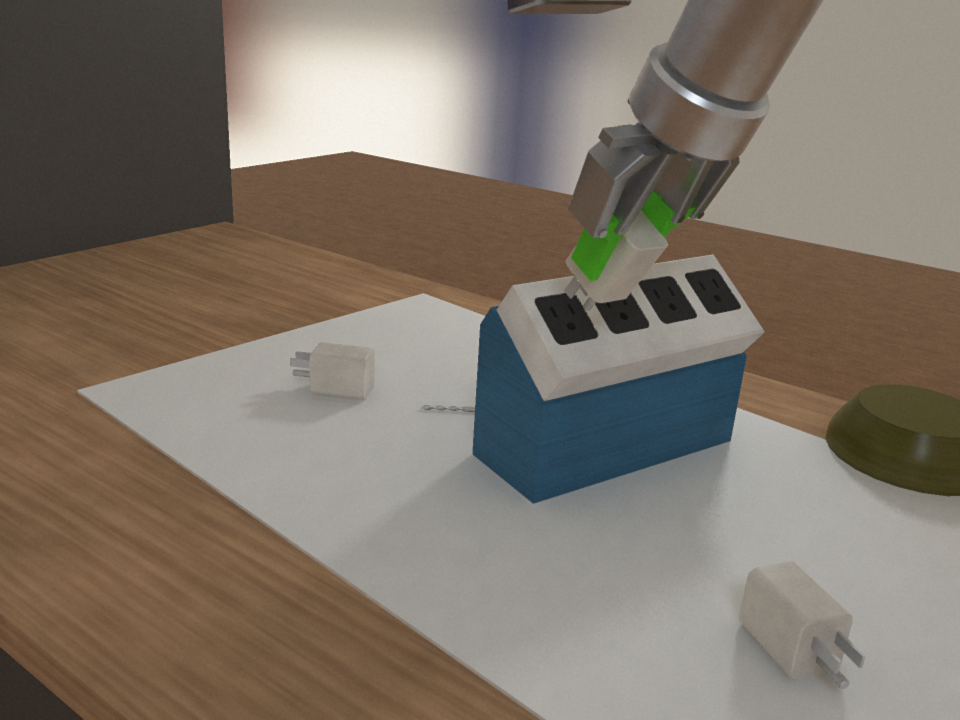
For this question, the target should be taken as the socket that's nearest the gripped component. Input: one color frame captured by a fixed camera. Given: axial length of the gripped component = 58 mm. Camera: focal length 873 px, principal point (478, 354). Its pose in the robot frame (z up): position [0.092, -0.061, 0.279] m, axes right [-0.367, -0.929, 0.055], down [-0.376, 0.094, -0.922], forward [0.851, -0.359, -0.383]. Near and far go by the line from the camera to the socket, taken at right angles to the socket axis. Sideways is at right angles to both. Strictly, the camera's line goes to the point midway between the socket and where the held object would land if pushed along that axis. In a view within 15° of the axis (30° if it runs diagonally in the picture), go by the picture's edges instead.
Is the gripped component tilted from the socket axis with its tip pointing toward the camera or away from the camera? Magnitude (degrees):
toward, 8°
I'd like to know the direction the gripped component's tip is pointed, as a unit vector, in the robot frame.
[0.48, 0.21, -0.85]
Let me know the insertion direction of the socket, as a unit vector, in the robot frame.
[0.57, 0.12, -0.81]
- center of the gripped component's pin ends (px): (580, 300)
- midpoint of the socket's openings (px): (566, 317)
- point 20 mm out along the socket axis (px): (582, 297)
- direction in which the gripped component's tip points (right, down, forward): [-0.42, 0.62, 0.66]
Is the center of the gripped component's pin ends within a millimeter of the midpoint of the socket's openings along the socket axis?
no
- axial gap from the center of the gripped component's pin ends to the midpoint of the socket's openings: 17.5 mm
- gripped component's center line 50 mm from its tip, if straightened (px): (624, 242)
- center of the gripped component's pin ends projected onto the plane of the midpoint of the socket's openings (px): (566, 318)
